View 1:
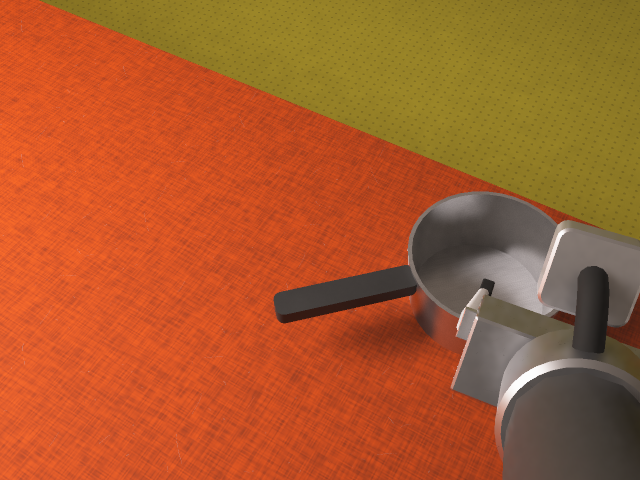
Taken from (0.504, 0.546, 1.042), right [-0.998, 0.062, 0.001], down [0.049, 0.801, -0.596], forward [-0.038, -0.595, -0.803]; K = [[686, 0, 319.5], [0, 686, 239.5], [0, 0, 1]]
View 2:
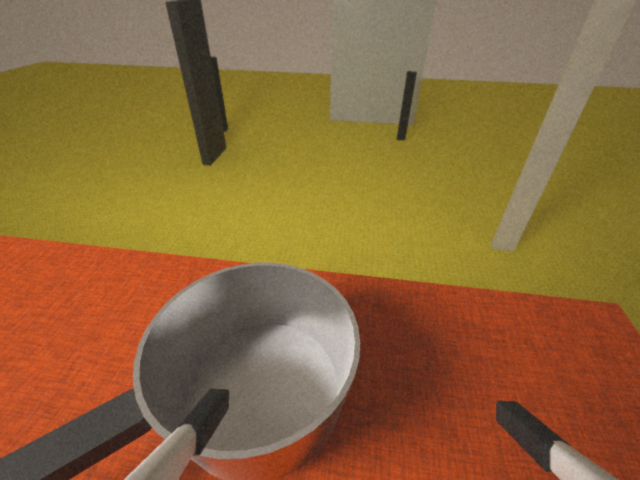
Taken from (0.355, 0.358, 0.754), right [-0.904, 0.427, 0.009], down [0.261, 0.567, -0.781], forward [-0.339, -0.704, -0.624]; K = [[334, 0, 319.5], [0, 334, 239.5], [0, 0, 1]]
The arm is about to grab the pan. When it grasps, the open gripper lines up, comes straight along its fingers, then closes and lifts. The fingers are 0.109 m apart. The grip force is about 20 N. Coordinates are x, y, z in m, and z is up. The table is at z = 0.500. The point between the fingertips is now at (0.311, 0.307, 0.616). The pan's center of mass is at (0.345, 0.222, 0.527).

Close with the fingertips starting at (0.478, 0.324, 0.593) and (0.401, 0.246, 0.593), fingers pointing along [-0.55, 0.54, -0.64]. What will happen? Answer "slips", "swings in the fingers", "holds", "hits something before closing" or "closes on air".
closes on air
